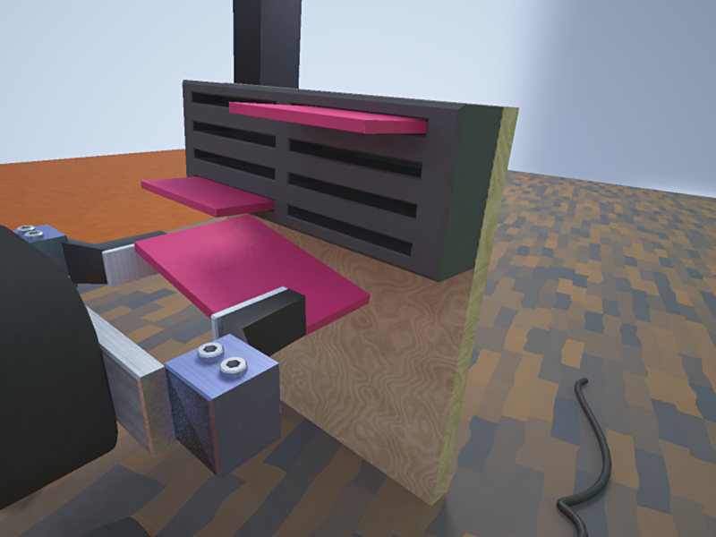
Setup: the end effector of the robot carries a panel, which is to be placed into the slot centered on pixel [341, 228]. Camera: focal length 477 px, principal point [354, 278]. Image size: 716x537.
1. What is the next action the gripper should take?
Tilt the panel's tail end 4.4° toward the top of the picture, pivoting on its leading end. Roll it 12.6° counterclockwise, as seen from its tail end. Move the panel 7.1 mm toward the top of the picture and 4.7 mm to the near side. Then guide it straight in.
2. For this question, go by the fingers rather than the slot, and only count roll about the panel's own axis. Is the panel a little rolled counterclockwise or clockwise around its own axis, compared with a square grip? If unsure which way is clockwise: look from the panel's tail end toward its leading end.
clockwise
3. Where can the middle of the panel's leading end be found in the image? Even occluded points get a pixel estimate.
[304, 254]
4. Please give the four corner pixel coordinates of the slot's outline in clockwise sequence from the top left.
[286, 205], [410, 244], [409, 256], [286, 215]
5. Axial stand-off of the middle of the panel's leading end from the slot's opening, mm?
18.6 mm
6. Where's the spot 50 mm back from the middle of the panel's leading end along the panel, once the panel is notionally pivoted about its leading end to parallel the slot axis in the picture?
[186, 283]
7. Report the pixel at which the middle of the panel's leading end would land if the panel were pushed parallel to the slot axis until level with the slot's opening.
[337, 246]
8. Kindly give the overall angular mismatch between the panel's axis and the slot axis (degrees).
4.4°
